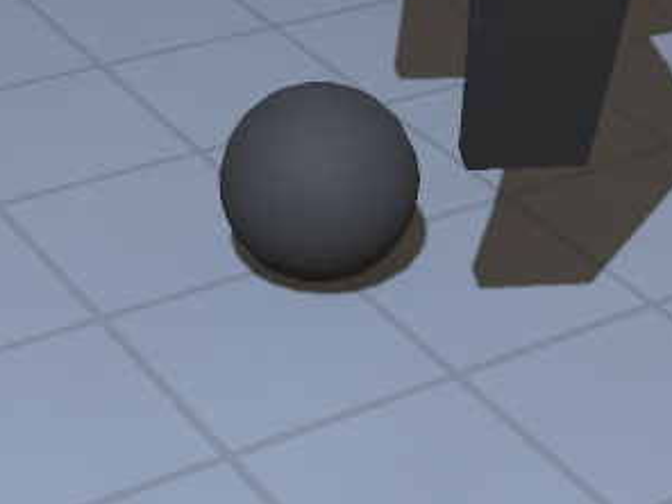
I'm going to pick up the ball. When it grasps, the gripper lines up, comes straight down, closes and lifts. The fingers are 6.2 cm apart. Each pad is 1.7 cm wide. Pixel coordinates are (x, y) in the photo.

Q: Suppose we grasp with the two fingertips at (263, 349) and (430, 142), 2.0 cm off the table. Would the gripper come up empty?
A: Yes
